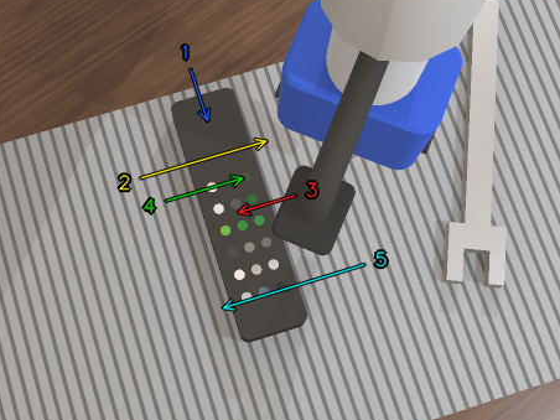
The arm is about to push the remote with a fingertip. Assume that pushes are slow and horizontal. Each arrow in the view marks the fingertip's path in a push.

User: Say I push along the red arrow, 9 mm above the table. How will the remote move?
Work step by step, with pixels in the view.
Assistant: The push goes from (295, 195) to (239, 212).
In the view, it goes mostly left.
The center of mass is at (237, 212).
The push's line passes through the center of mass.
Pushing left, through the center of mass, slides it with almost no turn.
Answer: It slides along with almost no turn.
